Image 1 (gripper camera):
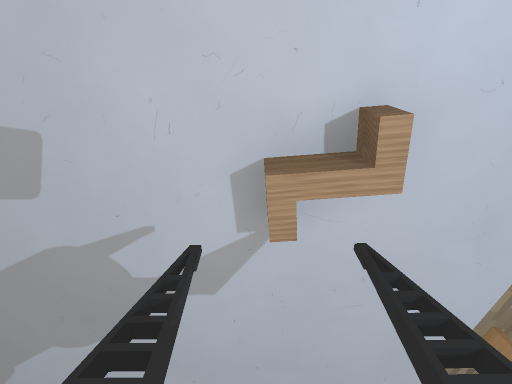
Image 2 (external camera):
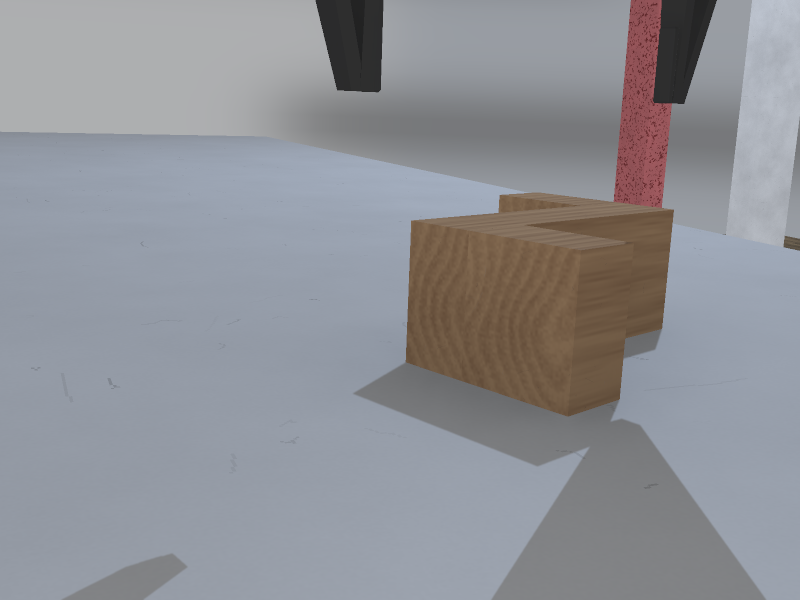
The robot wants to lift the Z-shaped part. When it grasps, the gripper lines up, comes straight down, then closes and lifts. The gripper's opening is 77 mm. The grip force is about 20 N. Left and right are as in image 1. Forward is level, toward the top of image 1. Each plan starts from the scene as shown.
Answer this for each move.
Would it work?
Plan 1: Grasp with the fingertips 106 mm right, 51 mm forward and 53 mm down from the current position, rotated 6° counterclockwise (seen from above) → No
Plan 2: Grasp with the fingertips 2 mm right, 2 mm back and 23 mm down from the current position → No
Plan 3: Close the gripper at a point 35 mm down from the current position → Yes
